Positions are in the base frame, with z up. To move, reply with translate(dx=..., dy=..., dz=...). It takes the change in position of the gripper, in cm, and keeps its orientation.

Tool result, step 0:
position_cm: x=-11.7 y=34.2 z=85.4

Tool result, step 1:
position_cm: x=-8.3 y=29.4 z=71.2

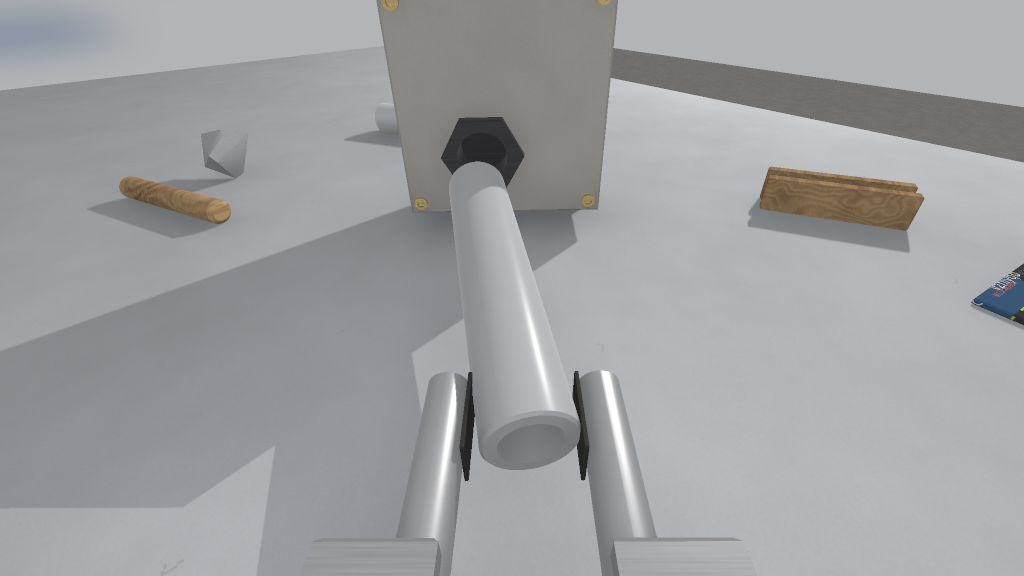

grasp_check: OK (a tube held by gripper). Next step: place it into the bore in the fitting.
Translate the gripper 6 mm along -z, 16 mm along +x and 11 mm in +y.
translate(dx=1.6, dy=1.1, dz=-0.6)

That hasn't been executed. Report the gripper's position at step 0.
x=-11.7 y=34.2 z=85.4
